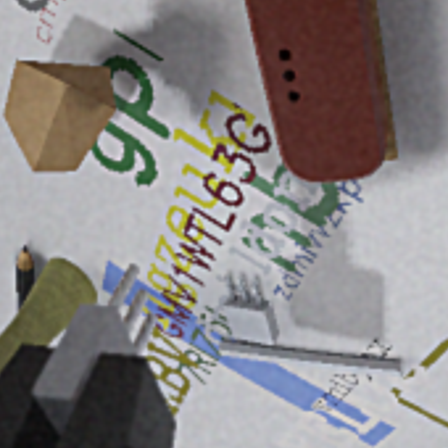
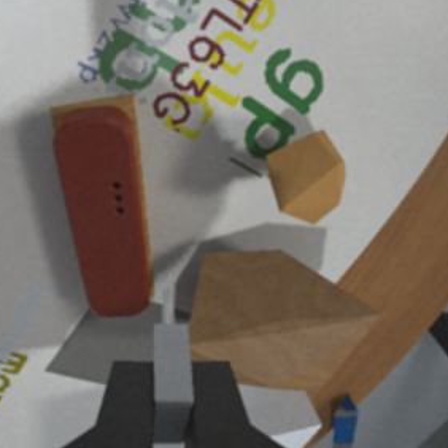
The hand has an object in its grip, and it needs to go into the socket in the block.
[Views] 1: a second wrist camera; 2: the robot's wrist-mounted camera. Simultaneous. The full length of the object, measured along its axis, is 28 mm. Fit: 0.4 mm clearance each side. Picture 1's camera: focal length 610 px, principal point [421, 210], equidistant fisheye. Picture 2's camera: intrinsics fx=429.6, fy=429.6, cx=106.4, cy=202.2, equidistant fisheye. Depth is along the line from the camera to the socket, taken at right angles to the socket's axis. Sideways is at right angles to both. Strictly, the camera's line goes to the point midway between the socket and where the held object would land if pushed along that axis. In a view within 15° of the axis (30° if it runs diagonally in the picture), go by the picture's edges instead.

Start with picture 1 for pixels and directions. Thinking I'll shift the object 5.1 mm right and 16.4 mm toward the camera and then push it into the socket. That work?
No. Twist the object 5.8° counterclockwise, as seen from its rear end. Then make that move, and push it straight in.
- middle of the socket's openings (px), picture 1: [289, 76]
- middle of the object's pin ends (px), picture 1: [143, 293]
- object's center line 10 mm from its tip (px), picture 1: [120, 338]
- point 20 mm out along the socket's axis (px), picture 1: [269, 114]
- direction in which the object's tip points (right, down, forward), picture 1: [0.01, -0.56, 0.83]
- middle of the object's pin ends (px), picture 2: [166, 308]
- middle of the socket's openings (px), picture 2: [118, 198]
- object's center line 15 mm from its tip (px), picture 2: [168, 365]
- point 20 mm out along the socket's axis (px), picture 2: [114, 233]
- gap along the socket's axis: 60.8 mm
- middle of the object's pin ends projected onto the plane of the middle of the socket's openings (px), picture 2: [158, 171]
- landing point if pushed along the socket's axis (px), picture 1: [239, 120]
